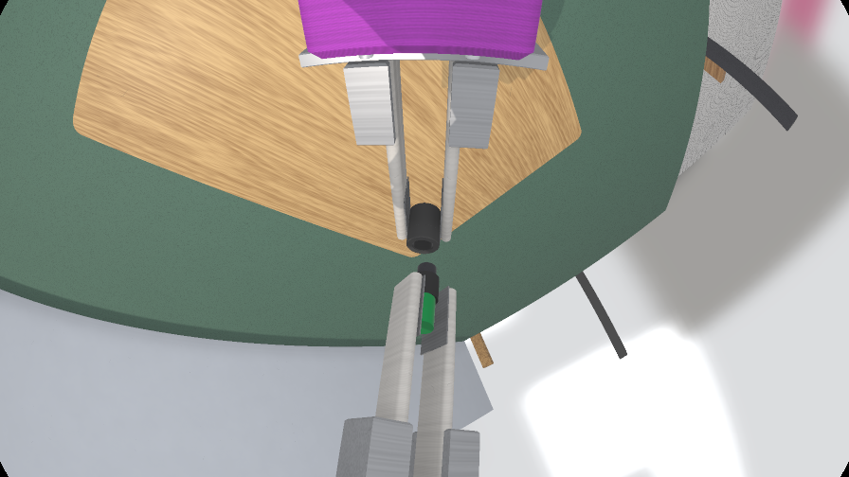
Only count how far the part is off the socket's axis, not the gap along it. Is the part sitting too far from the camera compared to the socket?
Yes
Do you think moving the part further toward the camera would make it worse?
No
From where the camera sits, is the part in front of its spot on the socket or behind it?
behind
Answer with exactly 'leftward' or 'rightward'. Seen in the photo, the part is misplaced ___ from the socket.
rightward
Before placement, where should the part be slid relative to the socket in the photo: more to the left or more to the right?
It should be slid more to the left.
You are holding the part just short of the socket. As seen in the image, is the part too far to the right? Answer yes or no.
Yes
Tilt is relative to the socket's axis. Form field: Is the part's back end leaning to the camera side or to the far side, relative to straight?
The back end leans 10° to the camera side.
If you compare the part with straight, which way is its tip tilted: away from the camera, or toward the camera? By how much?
Away from the camera, 10 degrees
